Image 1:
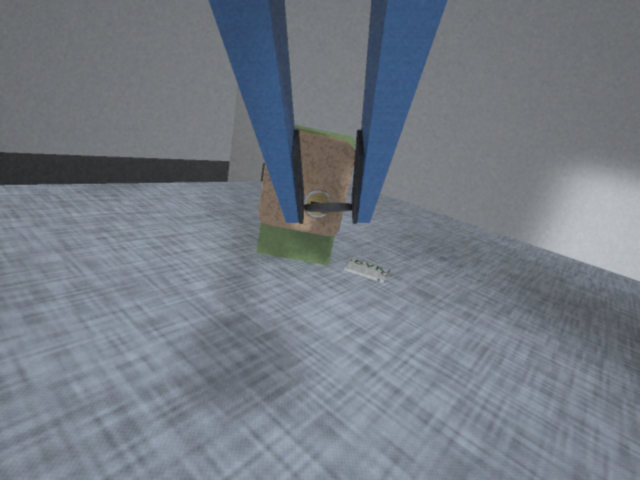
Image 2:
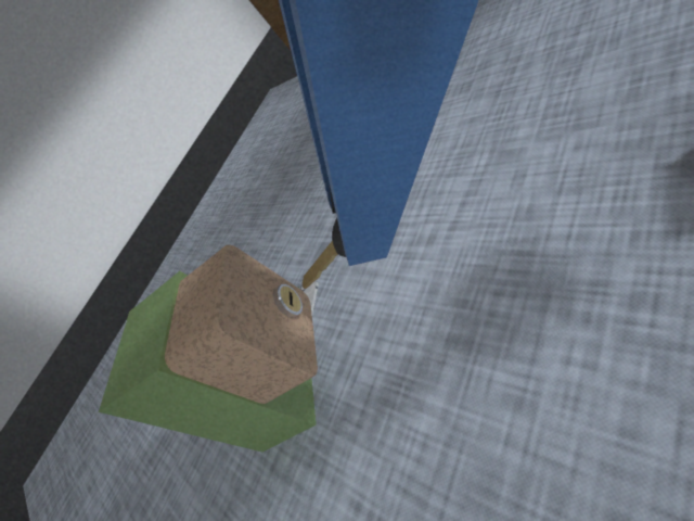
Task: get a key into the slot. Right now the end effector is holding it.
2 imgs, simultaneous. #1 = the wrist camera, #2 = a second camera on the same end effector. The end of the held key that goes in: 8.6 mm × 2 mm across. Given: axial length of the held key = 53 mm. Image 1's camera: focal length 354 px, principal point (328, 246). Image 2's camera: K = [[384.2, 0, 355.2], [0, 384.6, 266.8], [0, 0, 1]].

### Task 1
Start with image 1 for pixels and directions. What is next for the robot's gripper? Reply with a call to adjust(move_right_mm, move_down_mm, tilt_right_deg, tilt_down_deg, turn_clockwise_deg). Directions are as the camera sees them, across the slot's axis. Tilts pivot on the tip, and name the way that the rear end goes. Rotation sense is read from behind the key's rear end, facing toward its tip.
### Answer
adjust(-4.1, -3.0, -2, 18, 12)
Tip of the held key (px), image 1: (324, 212)
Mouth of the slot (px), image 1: (317, 204)
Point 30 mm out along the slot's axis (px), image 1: (317, 217)
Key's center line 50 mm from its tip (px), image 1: (328, 206)
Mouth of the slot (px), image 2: (290, 298)
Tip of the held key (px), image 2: (304, 286)
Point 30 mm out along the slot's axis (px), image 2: (337, 267)
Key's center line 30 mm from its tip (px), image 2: (336, 247)
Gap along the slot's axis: 7 mm
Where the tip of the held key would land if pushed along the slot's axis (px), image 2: (293, 293)
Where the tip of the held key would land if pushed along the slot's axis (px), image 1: (324, 209)
